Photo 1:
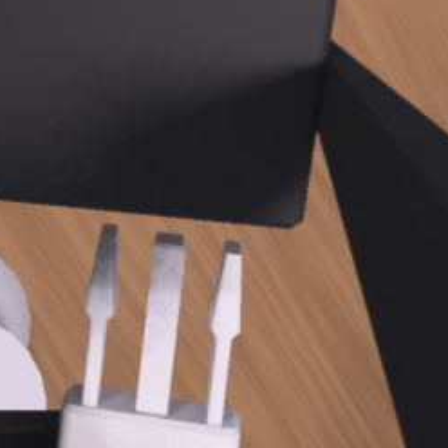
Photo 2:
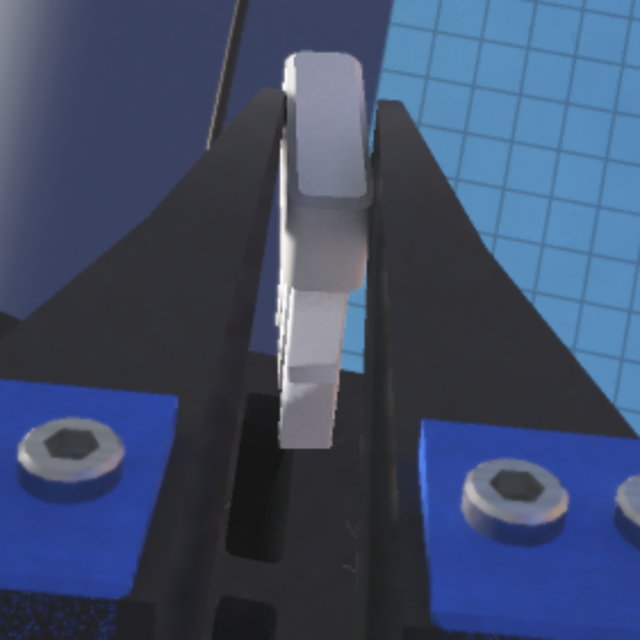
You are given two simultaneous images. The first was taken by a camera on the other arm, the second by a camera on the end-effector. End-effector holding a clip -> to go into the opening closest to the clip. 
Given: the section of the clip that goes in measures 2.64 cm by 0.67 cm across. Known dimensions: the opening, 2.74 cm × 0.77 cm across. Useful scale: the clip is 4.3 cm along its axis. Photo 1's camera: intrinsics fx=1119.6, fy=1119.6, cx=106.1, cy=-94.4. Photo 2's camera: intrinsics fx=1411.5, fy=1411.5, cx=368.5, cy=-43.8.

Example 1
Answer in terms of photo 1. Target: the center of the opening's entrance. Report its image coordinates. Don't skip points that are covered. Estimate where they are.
(147, 168)
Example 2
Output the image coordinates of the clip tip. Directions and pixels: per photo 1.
(170, 238)
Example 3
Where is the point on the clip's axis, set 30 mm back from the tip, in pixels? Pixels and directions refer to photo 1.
(151, 410)
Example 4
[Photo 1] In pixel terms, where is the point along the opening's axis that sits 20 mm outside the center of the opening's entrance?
(133, 278)
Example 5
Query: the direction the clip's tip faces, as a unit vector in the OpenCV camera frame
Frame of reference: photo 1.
[0.11, -0.99, -0.05]
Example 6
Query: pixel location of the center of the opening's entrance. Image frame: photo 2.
(263, 472)
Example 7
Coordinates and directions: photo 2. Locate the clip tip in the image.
(302, 377)
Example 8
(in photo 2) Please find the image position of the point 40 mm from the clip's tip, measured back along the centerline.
(325, 142)
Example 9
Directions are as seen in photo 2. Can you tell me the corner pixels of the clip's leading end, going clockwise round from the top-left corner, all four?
(277, 313), (324, 314), (330, 449), (278, 448)
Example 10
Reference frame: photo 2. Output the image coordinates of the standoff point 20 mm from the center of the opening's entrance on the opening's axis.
(295, 370)
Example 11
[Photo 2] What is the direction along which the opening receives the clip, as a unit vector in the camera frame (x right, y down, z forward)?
[-0.24, 0.84, 0.49]
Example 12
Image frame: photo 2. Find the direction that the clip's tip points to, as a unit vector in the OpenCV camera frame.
[-0.09, 0.86, 0.50]
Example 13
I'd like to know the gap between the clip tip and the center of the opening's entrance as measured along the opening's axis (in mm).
13.1 mm
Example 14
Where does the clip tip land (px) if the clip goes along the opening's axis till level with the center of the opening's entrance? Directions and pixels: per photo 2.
(282, 443)
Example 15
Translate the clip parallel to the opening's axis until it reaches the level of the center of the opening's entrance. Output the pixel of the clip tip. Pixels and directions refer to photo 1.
(179, 166)
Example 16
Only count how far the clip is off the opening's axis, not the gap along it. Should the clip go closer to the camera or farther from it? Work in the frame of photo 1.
Closer
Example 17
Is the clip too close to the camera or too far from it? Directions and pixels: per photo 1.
Too far
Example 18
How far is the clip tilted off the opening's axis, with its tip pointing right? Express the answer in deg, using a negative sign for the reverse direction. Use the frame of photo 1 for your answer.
-0.6
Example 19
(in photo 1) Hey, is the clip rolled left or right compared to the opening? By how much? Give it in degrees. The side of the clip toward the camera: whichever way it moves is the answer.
left, 5.7 deg
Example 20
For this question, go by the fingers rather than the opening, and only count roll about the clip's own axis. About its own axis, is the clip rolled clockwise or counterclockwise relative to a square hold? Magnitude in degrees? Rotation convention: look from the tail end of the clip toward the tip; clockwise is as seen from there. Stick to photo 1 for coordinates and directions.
counterclockwise, 5.7 deg
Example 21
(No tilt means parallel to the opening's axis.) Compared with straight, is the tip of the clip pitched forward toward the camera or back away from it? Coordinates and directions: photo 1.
The tip is pitched back away from the camera.
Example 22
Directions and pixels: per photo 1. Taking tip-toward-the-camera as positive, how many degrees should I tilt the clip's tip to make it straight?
8.4 degrees
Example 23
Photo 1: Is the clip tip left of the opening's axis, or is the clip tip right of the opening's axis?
right
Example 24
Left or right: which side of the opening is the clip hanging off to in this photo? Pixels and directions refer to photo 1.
right
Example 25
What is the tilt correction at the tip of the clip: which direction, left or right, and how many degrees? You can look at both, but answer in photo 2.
Left, 8.3°
